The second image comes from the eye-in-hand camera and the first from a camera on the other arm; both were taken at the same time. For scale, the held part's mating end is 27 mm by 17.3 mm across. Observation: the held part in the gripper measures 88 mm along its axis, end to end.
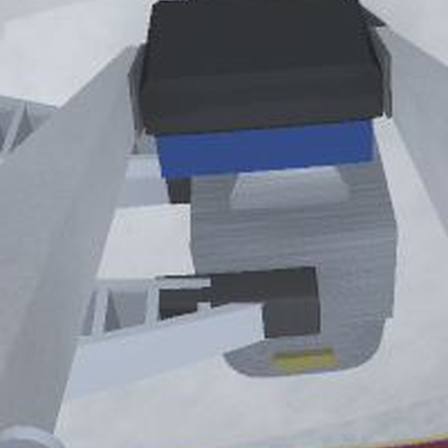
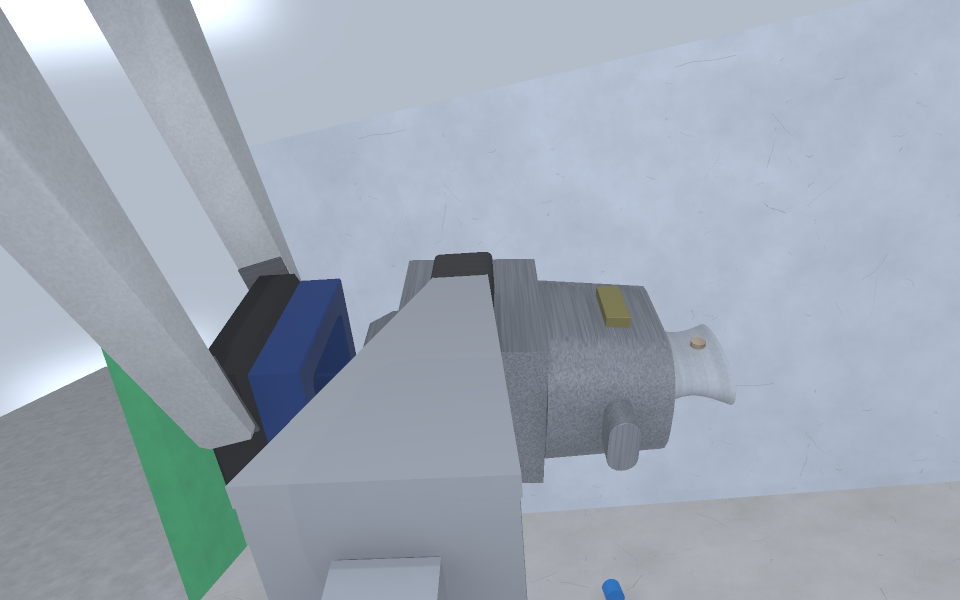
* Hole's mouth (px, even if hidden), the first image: (263, 124)
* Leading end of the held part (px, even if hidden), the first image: (285, 148)
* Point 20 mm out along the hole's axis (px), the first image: (269, 192)
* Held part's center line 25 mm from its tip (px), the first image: (291, 223)
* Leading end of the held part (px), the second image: (366, 365)
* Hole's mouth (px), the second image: (335, 376)
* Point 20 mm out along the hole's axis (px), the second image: (415, 372)
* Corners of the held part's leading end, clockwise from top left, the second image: (370, 321), (374, 363), (362, 412), (357, 367)
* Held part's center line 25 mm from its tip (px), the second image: (465, 364)
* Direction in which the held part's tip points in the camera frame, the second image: [-1.00, 0.01, 0.01]
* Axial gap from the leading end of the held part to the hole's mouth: 7.1 mm
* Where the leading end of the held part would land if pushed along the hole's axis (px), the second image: (339, 367)
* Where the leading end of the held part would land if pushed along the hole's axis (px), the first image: (283, 122)

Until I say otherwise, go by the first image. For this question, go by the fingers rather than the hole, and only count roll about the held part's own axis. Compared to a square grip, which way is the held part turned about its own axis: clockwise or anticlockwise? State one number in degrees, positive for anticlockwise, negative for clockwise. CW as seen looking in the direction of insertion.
0

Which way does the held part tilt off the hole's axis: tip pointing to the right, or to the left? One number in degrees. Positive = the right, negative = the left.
-1

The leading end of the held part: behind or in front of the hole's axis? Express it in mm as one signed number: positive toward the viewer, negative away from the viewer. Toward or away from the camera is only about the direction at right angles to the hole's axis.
-0.1

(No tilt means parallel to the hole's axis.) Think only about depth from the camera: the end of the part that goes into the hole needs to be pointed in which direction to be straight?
Away from the camera
